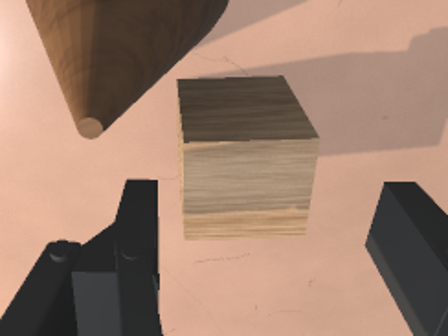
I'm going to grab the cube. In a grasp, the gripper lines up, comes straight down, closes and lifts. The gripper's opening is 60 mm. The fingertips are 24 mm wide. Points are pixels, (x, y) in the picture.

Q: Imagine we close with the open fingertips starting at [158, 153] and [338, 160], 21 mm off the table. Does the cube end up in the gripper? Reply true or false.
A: true
